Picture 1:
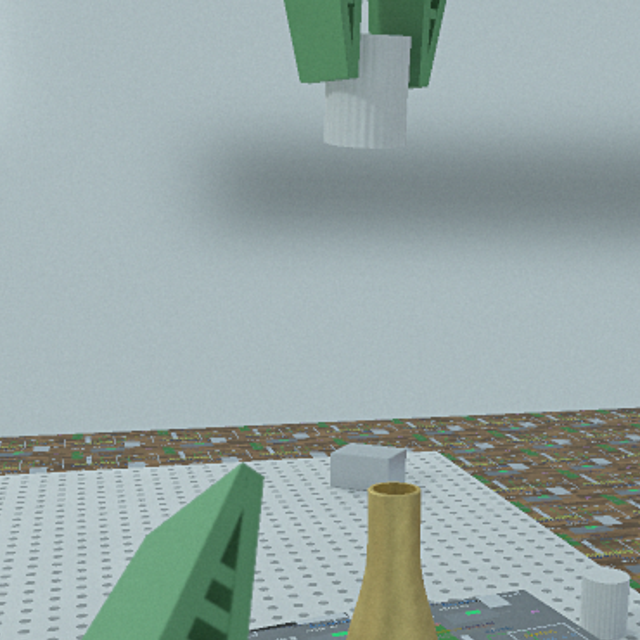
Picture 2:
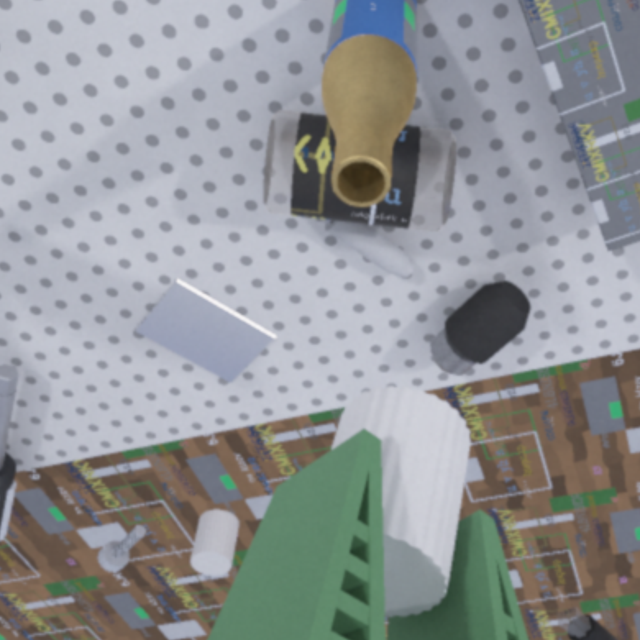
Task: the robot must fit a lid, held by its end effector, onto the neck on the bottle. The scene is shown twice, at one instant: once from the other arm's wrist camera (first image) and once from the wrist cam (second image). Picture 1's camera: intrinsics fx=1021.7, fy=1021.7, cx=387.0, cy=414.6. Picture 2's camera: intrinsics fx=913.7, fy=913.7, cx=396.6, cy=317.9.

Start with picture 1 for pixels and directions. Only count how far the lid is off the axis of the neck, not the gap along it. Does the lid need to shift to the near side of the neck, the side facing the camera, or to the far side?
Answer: near

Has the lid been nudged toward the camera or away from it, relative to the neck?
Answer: Away from it

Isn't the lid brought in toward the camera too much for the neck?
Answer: No

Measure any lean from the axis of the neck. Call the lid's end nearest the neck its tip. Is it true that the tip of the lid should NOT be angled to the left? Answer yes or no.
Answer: yes

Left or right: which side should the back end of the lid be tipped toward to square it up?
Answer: Left

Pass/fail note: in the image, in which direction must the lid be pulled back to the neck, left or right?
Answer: Right

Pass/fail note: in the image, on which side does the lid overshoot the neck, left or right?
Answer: Left

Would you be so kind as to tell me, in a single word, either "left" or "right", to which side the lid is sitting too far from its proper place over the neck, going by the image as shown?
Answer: left

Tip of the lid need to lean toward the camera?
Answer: Yes

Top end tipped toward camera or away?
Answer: toward
